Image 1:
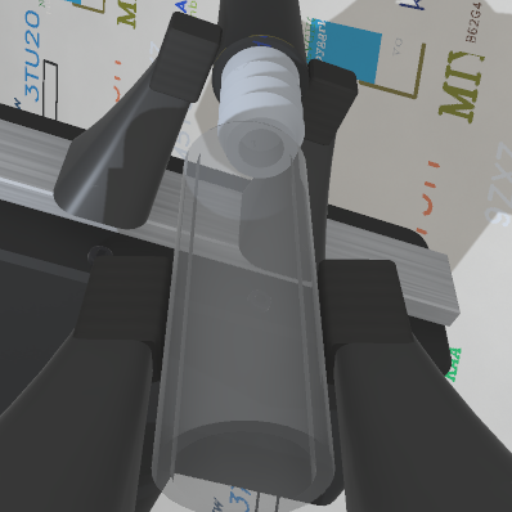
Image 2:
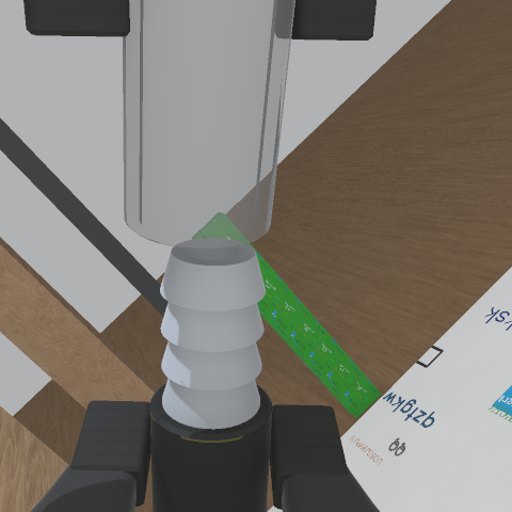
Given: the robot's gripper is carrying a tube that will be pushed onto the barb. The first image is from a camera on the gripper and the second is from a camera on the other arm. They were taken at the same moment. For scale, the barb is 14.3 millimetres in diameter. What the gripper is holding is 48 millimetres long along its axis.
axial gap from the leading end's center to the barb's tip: 0.5 cm
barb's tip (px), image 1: (261, 148)
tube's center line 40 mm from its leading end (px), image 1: (243, 403)

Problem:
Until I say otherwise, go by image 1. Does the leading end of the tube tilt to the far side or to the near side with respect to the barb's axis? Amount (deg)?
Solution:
near side, 6 deg

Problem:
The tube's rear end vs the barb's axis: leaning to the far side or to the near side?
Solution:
far side
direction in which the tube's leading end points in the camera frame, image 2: [-0.07, 0.88, 0.47]
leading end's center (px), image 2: (197, 219)
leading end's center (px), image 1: (245, 168)
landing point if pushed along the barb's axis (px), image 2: (197, 254)
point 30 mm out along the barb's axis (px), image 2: (217, 1)
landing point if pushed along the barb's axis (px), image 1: (245, 152)
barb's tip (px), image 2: (213, 251)

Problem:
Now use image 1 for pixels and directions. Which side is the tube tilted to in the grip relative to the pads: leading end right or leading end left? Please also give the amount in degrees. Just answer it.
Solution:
left, 1 deg

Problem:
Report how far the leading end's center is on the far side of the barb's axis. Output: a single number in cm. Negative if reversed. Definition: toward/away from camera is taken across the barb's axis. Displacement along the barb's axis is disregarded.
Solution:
0.1
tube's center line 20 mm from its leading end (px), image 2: (206, 53)
